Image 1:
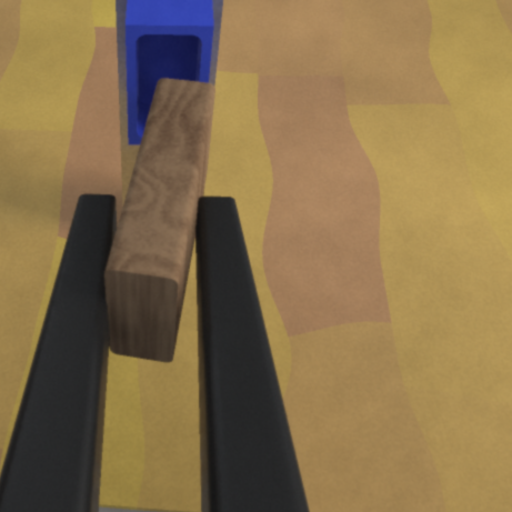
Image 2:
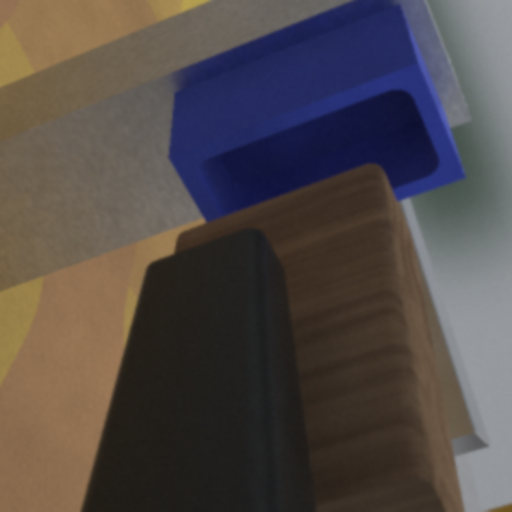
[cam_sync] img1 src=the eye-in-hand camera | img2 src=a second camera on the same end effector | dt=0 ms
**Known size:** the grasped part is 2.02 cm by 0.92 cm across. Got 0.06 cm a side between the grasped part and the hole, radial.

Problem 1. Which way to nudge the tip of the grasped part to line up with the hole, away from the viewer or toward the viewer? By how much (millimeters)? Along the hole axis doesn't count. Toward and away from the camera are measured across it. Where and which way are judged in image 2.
Toward, 3.9 mm
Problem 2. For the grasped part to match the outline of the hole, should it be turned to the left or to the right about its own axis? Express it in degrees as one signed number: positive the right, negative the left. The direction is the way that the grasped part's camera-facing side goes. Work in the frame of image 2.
0
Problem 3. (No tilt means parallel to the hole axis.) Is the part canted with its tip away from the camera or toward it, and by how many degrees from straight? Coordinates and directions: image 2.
Tip away from the camera, 9°
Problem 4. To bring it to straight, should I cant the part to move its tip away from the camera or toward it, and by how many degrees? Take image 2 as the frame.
Tip toward the camera, 9°
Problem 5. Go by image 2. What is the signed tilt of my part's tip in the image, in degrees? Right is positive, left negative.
2°
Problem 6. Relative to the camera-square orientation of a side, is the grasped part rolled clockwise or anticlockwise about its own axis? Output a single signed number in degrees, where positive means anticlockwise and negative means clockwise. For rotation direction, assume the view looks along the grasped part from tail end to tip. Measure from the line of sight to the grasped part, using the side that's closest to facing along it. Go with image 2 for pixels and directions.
23
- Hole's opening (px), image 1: (167, 90)
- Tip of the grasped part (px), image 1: (183, 130)
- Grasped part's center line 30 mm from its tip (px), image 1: (152, 270)
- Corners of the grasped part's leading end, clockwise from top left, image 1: (157, 77), (216, 83), (206, 177), (155, 170)
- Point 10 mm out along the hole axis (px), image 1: (166, 130)
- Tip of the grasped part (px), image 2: (293, 239)
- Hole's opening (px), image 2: (317, 167)
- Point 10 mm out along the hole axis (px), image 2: (325, 235)
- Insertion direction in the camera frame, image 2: [0.00, -0.52, 0.85]
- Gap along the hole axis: 5.4 mm
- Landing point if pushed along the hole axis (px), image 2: (290, 204)
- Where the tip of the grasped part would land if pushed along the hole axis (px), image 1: (183, 109)
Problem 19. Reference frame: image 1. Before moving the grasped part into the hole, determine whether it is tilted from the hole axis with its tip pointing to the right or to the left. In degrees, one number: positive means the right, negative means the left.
9
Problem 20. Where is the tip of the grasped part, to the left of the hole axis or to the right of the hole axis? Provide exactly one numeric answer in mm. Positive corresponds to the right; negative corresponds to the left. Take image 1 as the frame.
2.7
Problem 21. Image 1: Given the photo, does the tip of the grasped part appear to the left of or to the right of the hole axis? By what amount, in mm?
Right, 2.7 mm
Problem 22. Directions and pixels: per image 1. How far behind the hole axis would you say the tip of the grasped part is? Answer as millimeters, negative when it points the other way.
4.1
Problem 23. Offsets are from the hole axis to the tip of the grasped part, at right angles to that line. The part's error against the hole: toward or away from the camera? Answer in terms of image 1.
Away
